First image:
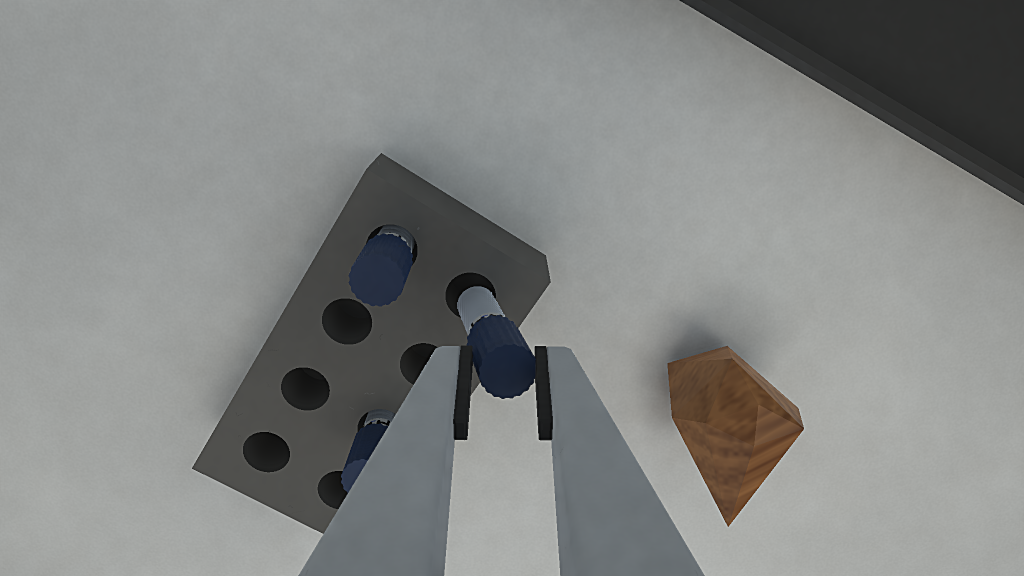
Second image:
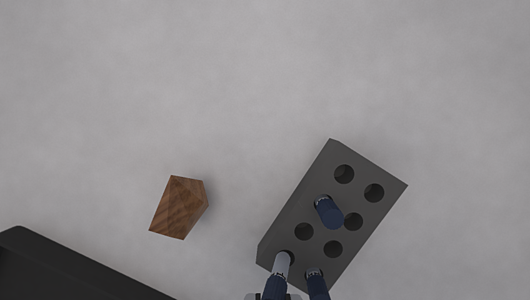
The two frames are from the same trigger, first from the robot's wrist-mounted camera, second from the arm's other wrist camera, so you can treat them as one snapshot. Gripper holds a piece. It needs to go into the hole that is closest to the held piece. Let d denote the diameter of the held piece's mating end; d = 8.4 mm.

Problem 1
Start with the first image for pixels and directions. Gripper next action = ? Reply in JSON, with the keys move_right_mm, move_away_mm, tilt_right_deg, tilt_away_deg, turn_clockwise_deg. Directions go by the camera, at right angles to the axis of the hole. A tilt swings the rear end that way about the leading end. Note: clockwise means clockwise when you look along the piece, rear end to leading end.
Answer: {"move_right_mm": -1.3, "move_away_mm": -1.1, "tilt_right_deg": -11, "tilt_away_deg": 3, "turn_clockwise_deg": 0}
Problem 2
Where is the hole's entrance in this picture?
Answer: (470, 296)
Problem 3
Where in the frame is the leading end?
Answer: (475, 303)
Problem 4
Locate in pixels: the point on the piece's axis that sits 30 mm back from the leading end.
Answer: (502, 358)
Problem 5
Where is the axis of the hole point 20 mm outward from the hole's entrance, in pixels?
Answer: (466, 332)
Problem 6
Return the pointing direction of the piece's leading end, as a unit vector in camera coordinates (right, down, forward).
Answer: [-0.21, -0.32, 0.93]
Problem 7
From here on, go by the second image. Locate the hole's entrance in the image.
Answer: (285, 258)
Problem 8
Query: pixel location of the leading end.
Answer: (283, 257)
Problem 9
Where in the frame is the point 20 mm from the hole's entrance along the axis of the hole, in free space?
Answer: (287, 283)
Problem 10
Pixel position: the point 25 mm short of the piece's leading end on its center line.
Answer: (275, 290)
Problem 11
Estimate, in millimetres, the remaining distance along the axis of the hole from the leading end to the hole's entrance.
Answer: 0.9 mm
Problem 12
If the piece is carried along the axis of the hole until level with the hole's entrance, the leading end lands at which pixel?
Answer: (283, 256)
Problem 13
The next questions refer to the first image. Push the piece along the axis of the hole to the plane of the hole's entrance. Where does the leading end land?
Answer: (475, 301)
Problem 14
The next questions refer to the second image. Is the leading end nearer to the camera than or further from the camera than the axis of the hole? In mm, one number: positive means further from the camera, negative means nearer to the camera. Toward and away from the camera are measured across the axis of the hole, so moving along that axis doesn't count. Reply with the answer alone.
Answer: -1.3
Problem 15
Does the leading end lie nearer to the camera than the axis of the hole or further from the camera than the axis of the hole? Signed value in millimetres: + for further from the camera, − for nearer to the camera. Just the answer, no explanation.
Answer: -1.3
